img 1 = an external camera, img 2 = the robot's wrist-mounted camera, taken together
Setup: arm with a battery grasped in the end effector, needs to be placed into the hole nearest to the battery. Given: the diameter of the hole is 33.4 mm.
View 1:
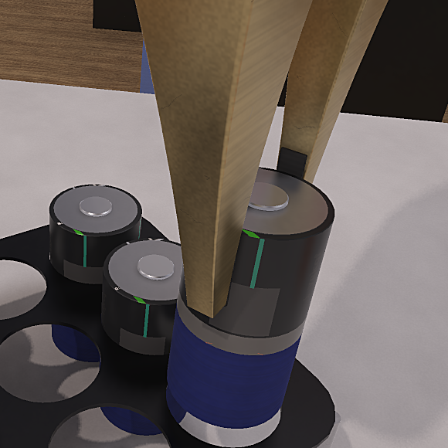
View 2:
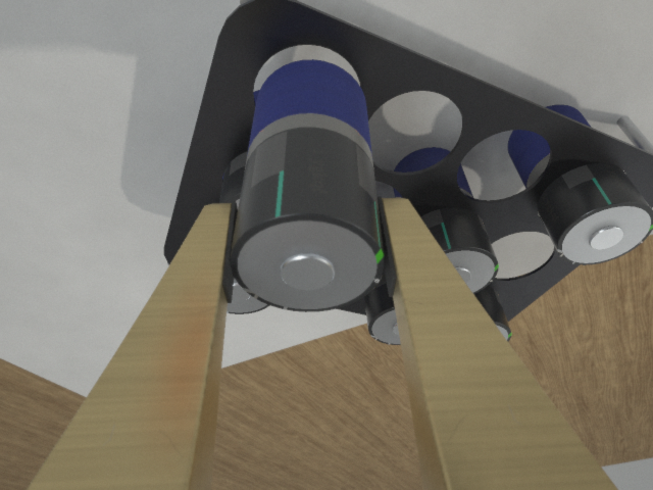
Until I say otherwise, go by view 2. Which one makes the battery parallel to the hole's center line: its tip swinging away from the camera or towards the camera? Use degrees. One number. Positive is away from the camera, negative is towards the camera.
0.3
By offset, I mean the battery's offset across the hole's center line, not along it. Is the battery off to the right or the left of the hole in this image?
The right
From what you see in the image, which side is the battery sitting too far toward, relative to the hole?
The right
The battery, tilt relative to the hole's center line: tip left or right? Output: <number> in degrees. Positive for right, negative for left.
2.1
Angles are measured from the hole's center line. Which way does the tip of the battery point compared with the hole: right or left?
Right
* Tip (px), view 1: (224, 382)
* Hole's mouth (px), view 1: (223, 398)
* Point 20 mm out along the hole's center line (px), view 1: (232, 349)
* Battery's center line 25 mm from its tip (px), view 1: (238, 315)
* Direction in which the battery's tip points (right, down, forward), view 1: [-0.05, 0.84, 0.54]
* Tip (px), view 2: (311, 111)
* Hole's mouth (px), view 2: (307, 98)
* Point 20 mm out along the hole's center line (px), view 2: (308, 135)
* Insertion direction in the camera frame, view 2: [-0.04, -0.74, 0.67]
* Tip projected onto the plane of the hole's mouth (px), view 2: (310, 98)
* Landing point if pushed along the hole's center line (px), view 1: (221, 400)
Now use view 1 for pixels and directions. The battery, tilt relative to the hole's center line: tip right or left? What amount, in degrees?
0.4° left
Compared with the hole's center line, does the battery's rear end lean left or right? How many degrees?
0.4° right
